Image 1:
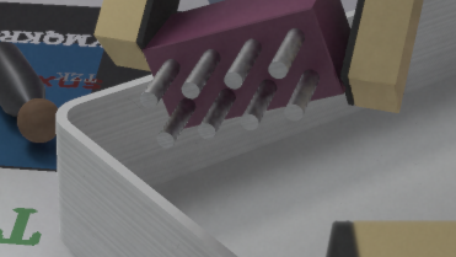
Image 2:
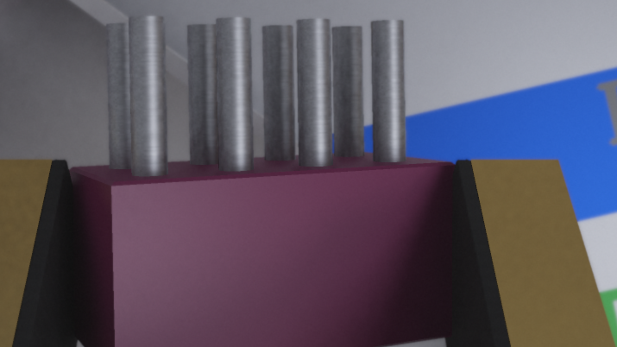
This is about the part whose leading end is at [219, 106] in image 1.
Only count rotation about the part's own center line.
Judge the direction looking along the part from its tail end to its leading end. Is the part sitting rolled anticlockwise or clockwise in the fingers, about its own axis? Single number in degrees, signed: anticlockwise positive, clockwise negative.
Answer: -23.4

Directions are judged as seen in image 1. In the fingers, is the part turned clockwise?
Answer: no

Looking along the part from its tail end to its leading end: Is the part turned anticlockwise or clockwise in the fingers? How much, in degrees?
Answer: clockwise, 23.4°
